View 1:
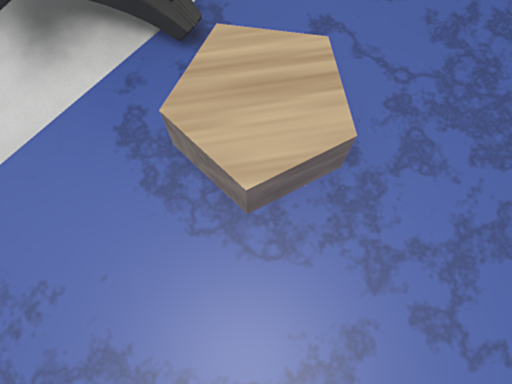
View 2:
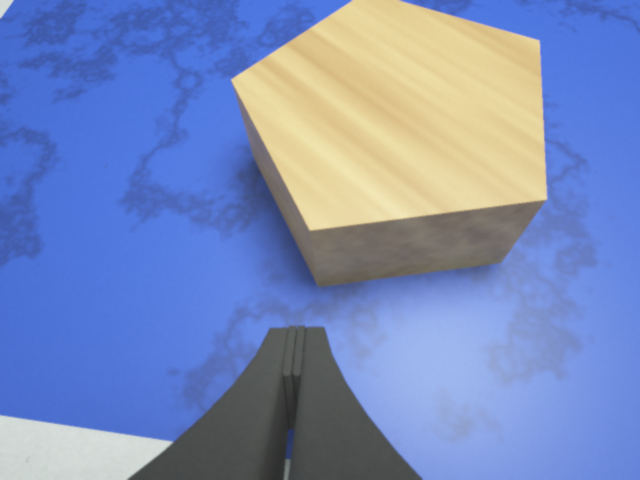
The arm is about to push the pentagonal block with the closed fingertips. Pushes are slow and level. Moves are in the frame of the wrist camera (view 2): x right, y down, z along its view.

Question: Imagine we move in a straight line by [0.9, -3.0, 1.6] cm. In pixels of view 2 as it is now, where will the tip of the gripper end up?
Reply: [335, 222]

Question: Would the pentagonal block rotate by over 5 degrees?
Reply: Yes.

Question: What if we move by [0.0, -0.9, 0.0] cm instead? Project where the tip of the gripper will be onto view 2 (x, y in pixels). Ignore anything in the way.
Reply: [299, 310]

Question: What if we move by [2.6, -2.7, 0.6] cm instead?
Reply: [408, 234]
